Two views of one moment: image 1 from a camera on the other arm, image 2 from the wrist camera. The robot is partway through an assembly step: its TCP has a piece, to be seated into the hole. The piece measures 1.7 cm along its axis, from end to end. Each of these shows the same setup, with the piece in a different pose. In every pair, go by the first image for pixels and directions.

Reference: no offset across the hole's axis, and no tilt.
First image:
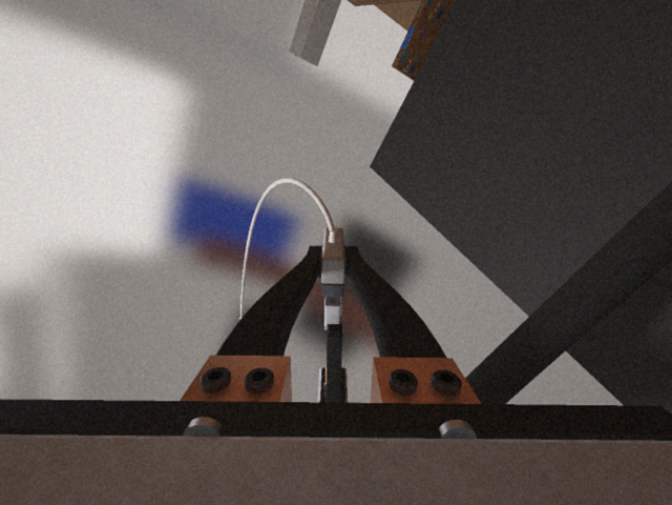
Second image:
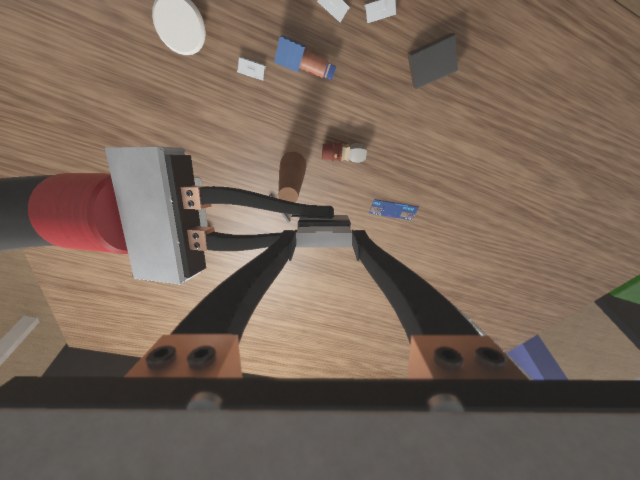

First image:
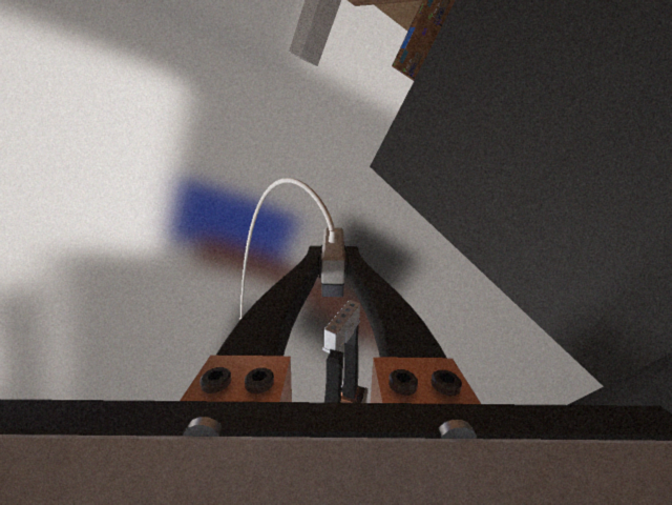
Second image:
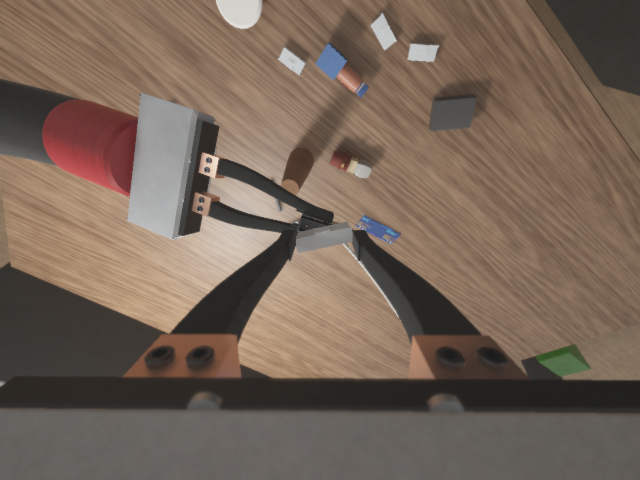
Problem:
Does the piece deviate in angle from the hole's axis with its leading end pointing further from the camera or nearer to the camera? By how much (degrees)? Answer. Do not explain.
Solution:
0°
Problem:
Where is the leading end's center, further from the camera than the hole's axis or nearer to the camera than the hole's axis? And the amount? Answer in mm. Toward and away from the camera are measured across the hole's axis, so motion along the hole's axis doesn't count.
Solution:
Further, 0.3 mm
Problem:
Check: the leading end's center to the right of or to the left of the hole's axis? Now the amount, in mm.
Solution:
Right, 6.8 mm
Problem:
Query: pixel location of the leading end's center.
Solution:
(343, 315)
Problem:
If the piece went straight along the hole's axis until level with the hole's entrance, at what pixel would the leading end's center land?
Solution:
(344, 277)
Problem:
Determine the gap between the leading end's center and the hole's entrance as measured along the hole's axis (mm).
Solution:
28.9 mm

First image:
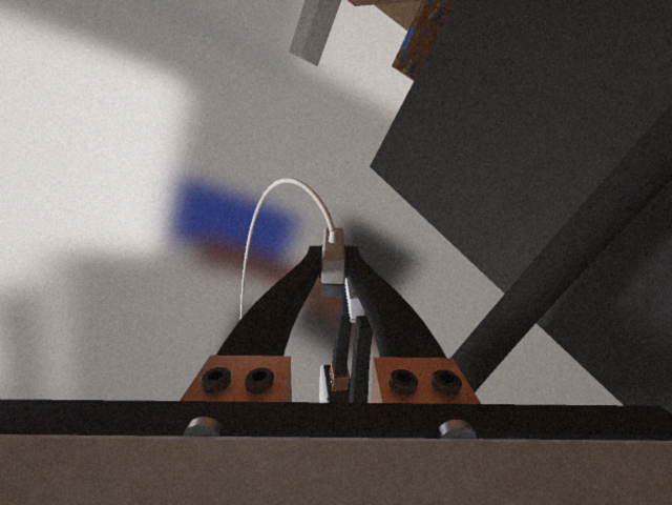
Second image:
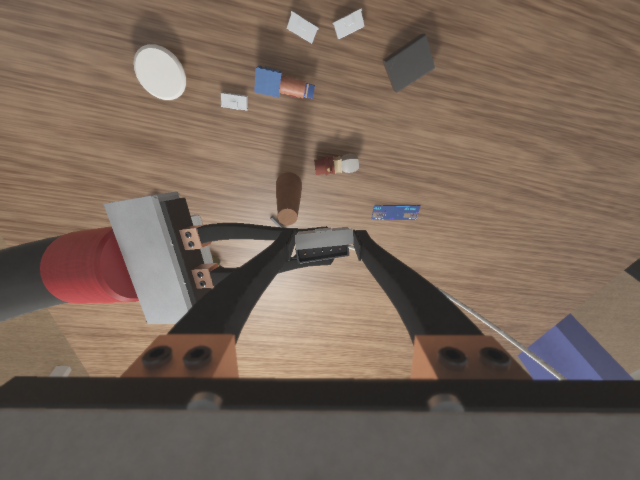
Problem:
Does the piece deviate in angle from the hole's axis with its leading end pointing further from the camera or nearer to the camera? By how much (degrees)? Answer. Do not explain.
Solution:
Nearer, 2°
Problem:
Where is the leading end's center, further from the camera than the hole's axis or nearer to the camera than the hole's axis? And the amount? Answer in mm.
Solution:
Further, 3.3 mm
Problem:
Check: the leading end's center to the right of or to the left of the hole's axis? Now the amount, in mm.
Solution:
Right, 12.1 mm
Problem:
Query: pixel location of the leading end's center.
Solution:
(353, 280)
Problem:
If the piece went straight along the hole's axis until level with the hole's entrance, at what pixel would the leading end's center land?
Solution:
(353, 275)
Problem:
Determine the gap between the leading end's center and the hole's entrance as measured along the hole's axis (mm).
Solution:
3.6 mm

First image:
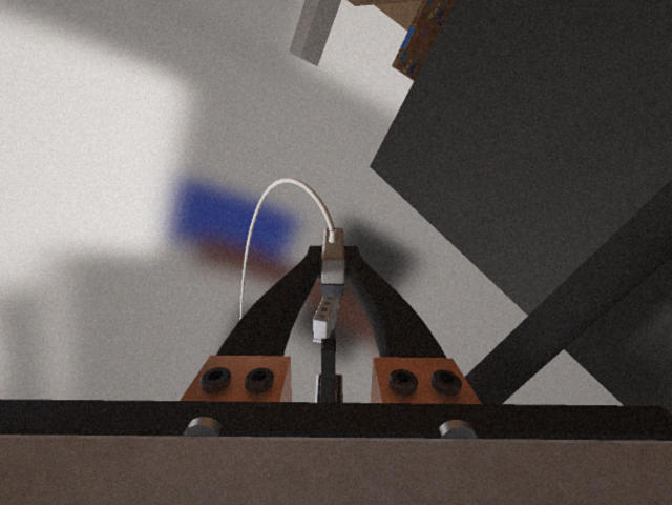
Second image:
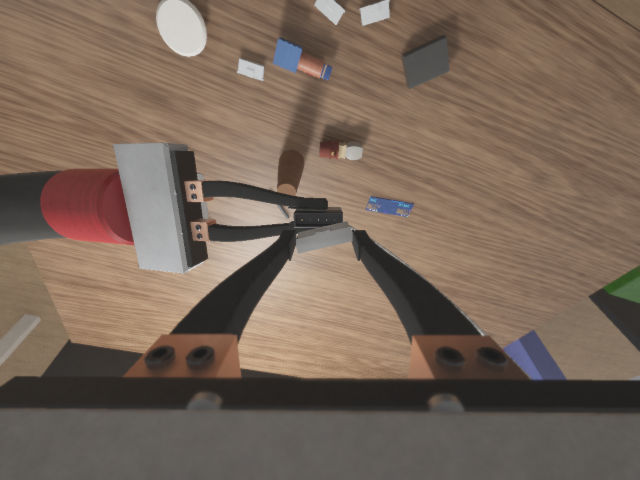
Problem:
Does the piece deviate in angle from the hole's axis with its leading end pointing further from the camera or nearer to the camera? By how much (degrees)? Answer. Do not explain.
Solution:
0°
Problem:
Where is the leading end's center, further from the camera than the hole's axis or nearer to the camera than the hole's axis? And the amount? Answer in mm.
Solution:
Further, 4.2 mm
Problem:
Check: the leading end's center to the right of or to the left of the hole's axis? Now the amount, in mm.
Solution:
Left, 3.4 mm
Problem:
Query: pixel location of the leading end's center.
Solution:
(327, 303)
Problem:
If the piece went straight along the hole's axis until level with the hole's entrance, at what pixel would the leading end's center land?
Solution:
(327, 273)
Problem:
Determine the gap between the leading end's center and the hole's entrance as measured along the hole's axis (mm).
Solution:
22.5 mm

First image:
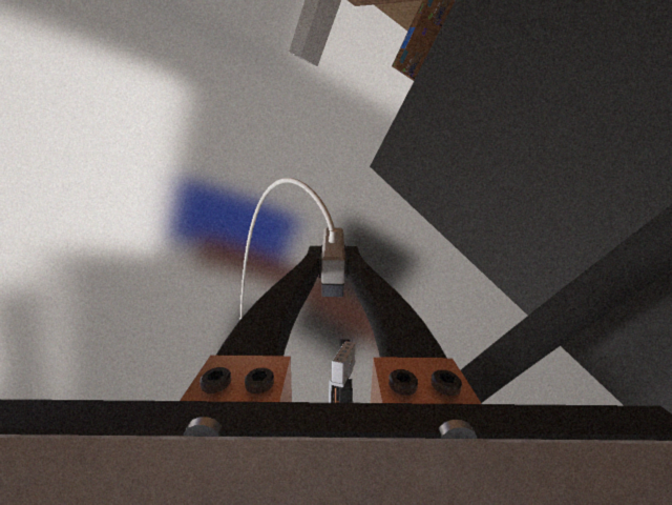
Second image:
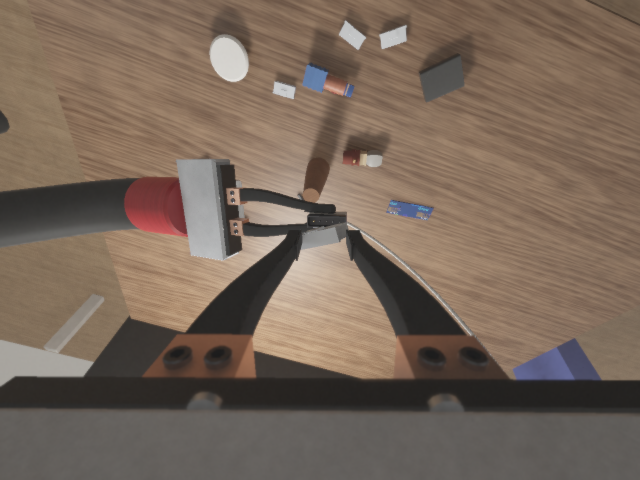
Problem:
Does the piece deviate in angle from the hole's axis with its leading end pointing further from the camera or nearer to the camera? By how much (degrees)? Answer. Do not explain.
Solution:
Further, 22°
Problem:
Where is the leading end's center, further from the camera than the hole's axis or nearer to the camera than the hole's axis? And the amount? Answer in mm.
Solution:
Further, 9.6 mm
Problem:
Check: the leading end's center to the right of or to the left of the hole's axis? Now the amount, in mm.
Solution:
Right, 9.0 mm
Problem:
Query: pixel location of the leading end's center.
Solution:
(344, 351)
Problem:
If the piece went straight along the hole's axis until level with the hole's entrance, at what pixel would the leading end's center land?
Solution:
(348, 269)
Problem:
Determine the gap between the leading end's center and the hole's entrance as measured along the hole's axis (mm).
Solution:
71.8 mm

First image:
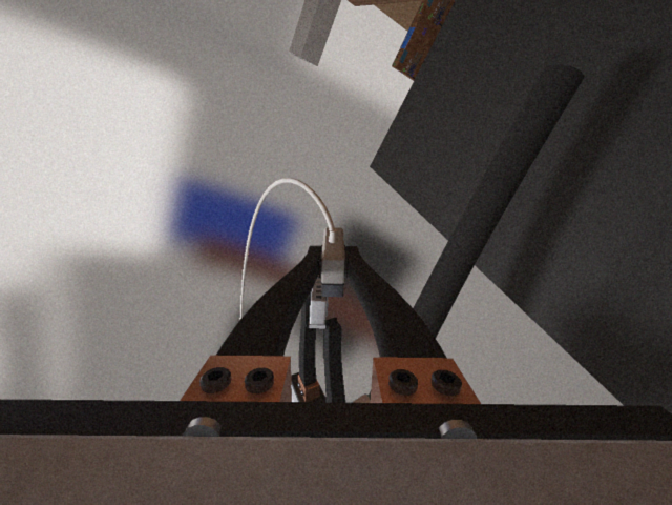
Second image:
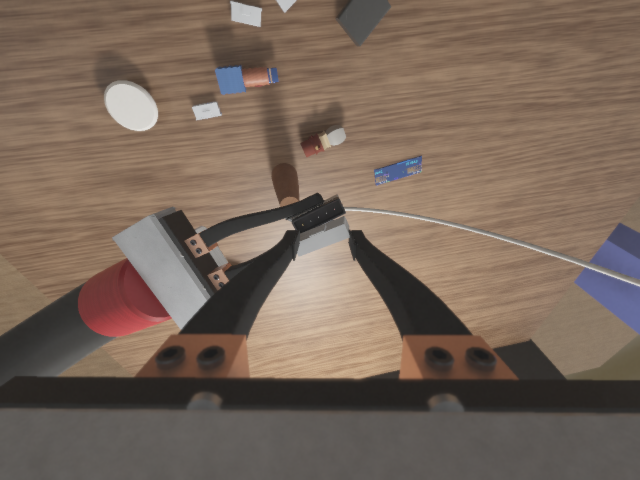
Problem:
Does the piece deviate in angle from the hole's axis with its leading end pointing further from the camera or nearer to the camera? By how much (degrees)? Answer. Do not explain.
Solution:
Further, 9°
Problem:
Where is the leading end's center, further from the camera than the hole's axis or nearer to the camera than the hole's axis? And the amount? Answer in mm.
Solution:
Further, 0.4 mm
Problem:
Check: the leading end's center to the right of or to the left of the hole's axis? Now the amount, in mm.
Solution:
Left, 8.1 mm
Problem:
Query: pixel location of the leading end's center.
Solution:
(319, 286)
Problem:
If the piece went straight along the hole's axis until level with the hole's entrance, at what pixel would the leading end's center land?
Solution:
(319, 277)
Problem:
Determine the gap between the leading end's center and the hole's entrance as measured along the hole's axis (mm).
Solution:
6.8 mm
